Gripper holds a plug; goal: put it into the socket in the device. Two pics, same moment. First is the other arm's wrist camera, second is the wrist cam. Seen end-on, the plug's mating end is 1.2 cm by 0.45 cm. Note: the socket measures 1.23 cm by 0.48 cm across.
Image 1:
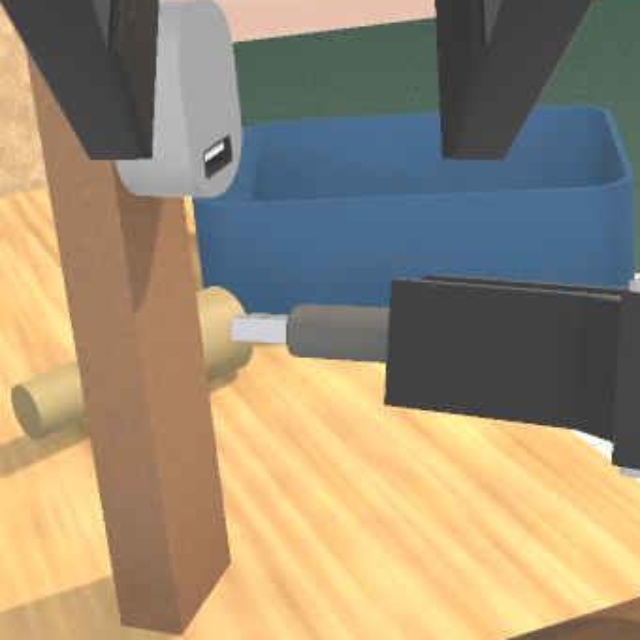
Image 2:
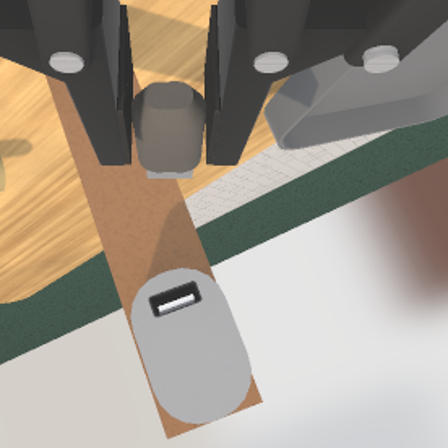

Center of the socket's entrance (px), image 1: (218, 156)
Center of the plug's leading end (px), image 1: (242, 326)
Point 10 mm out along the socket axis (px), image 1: (265, 156)
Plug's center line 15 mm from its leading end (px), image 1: (314, 330)
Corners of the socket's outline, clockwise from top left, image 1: (204, 153), (229, 136), (231, 159), (207, 177)
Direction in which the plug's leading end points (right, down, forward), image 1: [-0.93, -0.02, 0.36]
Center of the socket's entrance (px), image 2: (175, 299)
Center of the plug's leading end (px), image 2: (169, 171)
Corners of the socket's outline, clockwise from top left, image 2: (149, 298), (194, 282), (200, 299), (155, 316)
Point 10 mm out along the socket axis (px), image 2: (175, 293)
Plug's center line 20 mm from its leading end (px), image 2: (169, 142)
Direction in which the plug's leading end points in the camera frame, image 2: [0.01, 0.32, 0.95]
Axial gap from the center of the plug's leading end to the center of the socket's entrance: 5.7 mm
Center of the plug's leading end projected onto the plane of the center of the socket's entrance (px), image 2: (170, 178)
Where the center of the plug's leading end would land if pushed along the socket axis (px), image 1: (216, 324)
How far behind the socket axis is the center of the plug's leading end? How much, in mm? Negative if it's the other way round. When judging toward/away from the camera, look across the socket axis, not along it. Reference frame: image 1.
2.0
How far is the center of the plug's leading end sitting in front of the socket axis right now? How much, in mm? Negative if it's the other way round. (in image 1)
-2.0
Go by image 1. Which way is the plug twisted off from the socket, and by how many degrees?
Clockwise, 20°
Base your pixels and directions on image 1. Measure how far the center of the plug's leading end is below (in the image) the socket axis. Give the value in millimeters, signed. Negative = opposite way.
33.2
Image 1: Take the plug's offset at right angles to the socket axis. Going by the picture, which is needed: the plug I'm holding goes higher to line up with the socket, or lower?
higher
